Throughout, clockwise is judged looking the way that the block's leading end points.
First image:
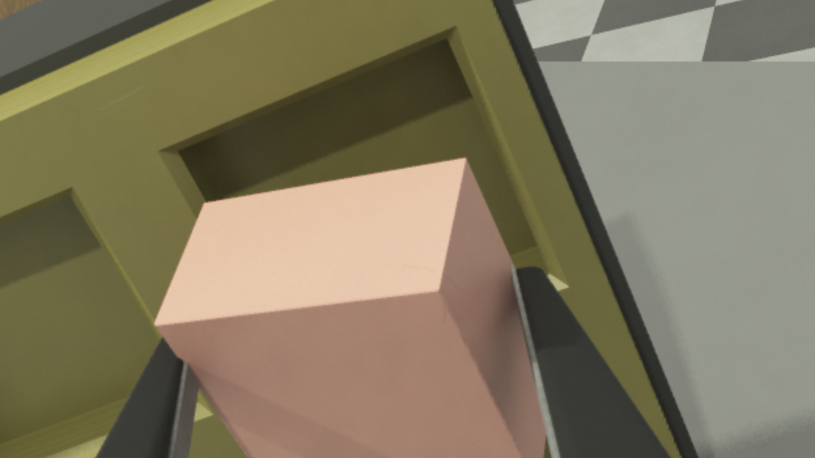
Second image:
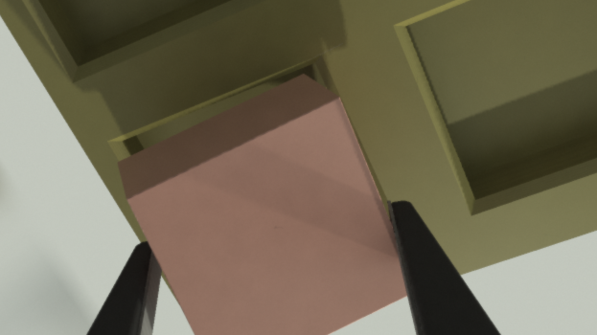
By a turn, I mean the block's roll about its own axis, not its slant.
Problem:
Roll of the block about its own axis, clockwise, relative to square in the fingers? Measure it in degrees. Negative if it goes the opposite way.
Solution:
-12

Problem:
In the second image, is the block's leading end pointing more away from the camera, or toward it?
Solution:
away

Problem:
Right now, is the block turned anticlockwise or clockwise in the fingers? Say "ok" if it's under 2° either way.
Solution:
anticlockwise

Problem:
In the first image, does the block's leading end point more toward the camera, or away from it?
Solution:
away
